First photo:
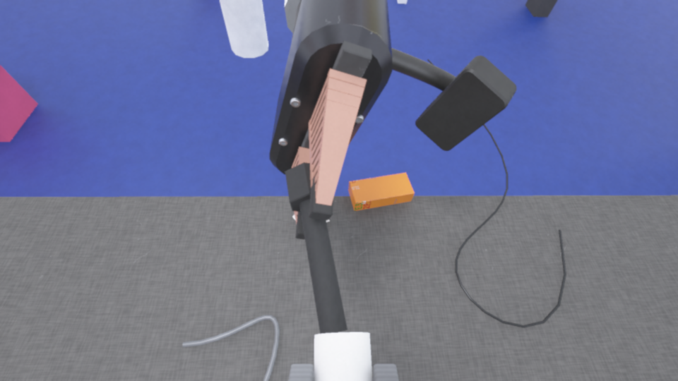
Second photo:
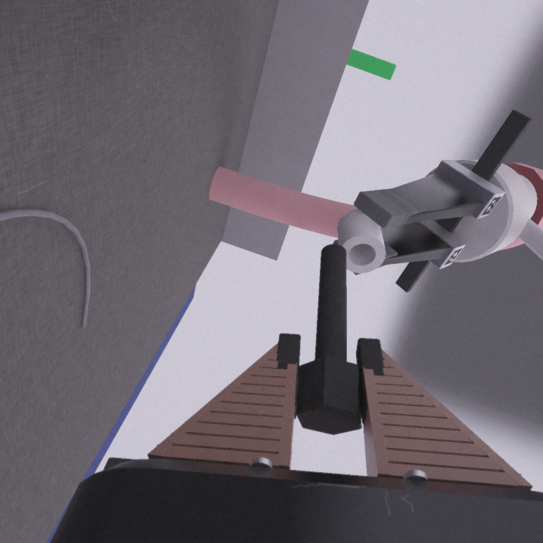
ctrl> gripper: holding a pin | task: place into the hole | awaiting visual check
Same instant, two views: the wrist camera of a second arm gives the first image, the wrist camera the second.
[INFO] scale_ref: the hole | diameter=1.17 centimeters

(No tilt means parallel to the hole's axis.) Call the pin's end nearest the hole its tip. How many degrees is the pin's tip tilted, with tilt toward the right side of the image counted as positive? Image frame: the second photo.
3°
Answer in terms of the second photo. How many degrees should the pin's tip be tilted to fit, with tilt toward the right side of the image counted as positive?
-3°
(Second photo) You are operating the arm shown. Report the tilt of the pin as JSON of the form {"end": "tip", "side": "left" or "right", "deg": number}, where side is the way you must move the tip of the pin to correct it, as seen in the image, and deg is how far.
{"end": "tip", "side": "left", "deg": 3}
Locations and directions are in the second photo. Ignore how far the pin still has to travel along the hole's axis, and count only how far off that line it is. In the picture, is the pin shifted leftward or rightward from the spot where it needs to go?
It's shifted leftward.
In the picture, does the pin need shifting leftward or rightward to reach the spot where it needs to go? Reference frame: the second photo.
It needs shifting rightward.
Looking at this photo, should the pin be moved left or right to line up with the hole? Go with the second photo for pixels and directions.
It should be moved right.
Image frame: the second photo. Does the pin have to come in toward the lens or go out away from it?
out
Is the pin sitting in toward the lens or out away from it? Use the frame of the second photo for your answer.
in
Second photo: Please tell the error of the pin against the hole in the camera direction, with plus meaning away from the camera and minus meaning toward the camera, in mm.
-3 mm
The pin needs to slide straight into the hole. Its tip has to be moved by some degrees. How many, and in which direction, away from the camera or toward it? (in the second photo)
10 degrees, away from the camera.
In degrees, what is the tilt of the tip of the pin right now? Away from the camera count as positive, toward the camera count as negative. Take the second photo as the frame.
-10°
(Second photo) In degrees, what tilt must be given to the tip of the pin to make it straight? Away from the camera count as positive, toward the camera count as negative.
+10°
